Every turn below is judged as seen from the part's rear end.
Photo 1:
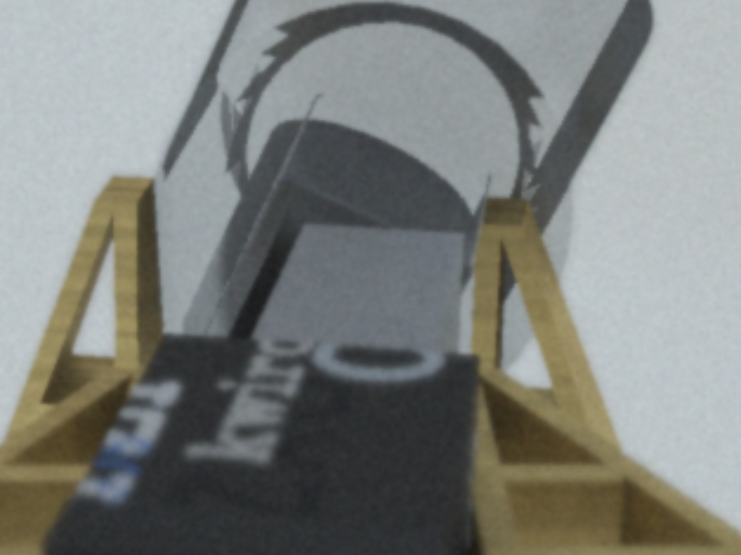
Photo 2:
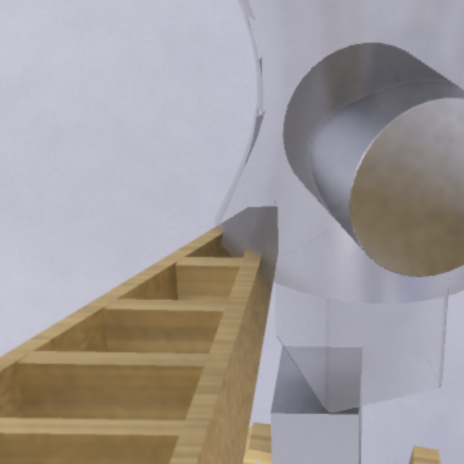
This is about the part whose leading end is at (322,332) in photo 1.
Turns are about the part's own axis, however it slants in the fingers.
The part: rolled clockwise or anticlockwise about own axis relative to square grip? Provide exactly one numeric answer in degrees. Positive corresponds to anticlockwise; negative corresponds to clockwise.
+24

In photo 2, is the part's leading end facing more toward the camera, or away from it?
away
